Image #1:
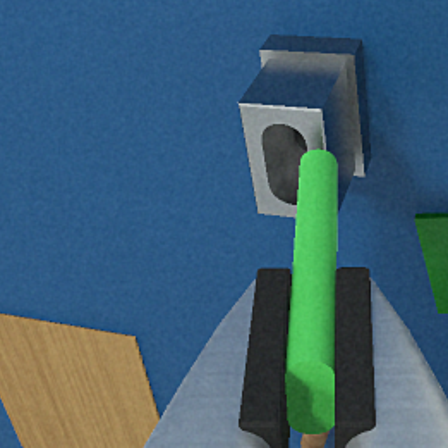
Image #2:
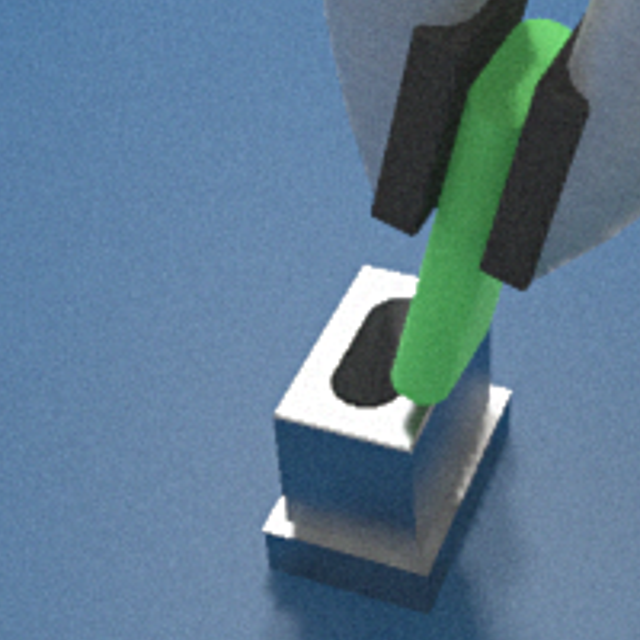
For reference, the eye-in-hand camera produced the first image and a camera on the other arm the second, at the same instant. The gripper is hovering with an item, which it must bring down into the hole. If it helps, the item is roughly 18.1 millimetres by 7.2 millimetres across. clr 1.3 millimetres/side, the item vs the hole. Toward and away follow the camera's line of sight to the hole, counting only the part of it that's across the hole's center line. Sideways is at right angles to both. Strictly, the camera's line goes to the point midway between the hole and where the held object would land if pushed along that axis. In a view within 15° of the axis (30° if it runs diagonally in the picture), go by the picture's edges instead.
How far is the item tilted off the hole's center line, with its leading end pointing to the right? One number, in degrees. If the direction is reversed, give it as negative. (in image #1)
-14.8
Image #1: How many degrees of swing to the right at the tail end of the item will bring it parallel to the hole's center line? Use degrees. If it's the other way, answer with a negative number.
-14.8
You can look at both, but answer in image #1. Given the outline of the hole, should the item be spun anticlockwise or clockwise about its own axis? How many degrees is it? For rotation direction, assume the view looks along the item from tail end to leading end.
5.2 deg anticlockwise
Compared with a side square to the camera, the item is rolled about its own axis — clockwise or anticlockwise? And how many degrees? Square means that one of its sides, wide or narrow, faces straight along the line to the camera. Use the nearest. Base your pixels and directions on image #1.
2.7 deg anticlockwise
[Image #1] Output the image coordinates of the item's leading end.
(319, 184)
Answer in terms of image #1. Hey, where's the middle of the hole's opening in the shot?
(287, 165)
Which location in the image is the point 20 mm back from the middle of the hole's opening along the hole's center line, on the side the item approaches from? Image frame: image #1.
(252, 231)
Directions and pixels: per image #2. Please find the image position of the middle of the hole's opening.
(385, 350)
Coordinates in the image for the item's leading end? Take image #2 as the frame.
(441, 348)
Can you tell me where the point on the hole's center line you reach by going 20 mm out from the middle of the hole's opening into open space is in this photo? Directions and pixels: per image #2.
(377, 224)
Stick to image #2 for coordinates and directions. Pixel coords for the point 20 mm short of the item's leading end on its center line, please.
(474, 239)
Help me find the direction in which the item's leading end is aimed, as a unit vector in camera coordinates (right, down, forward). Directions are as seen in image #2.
[-0.16, 0.72, 0.67]
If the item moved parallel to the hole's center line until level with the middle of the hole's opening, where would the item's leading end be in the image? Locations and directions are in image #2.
(442, 370)
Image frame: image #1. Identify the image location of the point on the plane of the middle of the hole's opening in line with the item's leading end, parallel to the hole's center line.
(324, 173)
